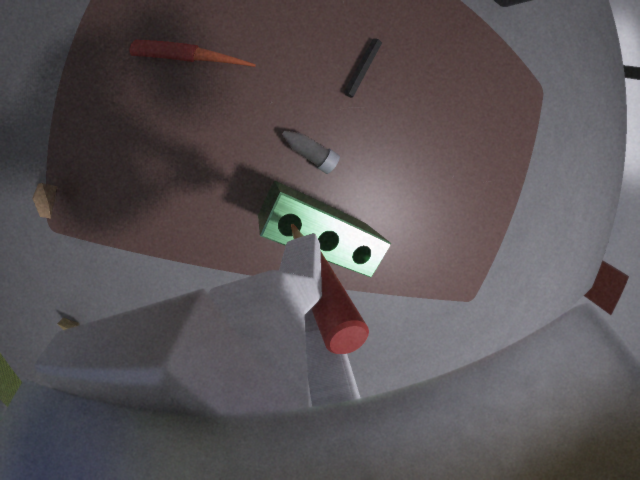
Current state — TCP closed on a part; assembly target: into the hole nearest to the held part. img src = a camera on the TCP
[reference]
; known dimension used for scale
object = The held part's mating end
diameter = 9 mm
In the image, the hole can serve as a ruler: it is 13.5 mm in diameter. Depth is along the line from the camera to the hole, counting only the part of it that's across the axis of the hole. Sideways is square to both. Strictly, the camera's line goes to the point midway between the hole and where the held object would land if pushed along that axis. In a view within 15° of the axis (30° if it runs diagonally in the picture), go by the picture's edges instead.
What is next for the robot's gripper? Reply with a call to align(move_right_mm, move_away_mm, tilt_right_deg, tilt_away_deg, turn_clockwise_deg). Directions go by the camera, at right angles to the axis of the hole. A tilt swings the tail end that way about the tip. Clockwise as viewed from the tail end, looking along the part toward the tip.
align(-1.3, -0.6, 0, 0, 0)
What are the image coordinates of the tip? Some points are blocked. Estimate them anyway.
(292, 225)
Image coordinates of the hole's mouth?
(289, 225)
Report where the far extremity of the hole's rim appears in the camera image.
(294, 235)
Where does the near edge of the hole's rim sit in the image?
(285, 214)
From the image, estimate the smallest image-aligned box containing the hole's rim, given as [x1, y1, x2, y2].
[277, 213, 301, 236]
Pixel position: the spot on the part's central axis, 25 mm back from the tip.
(300, 242)
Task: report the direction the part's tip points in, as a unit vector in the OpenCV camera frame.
[-0.23, -0.39, 0.89]
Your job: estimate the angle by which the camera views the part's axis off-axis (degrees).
21
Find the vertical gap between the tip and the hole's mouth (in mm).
0.2
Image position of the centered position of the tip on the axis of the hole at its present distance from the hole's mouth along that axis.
(290, 225)
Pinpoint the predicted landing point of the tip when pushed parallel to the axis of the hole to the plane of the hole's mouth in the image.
(292, 225)
